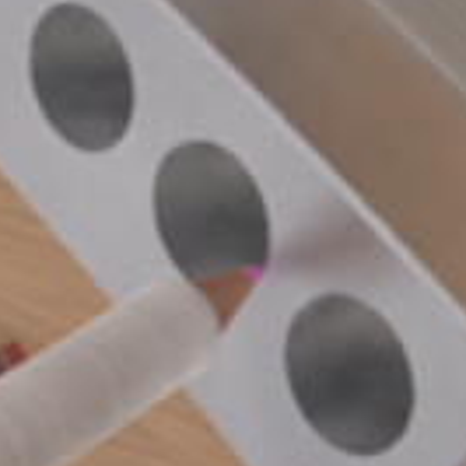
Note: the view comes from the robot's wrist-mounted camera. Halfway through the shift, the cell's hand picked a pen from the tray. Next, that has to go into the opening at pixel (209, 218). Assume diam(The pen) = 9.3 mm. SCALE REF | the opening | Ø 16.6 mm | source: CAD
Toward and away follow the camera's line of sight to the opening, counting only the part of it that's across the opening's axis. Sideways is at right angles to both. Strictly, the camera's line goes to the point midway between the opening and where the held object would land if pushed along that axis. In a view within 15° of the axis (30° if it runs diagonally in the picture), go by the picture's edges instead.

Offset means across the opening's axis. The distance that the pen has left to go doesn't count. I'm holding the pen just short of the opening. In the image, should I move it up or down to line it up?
up
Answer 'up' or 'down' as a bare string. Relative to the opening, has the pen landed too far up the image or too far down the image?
down
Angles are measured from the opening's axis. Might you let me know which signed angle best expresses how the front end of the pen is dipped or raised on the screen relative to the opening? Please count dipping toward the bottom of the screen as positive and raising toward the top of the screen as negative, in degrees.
-5.7°
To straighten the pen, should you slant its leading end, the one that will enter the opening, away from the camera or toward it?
toward
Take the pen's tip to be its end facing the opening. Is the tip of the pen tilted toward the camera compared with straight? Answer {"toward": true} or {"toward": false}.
{"toward": false}
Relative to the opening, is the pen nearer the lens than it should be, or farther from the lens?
Nearer
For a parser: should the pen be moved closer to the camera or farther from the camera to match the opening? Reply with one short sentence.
It should be moved farther from the camera.
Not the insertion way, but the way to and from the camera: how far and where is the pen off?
4.3 mm too close to the camera
